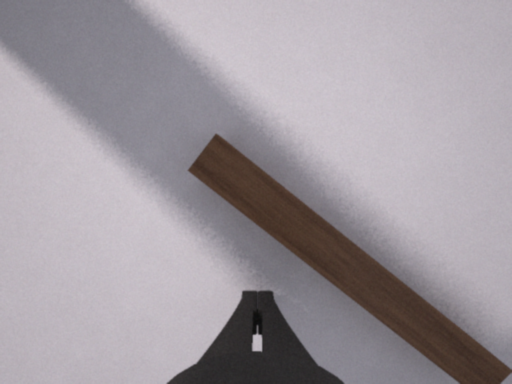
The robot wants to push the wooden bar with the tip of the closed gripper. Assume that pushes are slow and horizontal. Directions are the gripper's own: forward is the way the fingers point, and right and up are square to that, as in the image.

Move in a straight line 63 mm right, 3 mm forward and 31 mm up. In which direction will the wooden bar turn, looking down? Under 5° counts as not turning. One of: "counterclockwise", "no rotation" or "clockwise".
clockwise
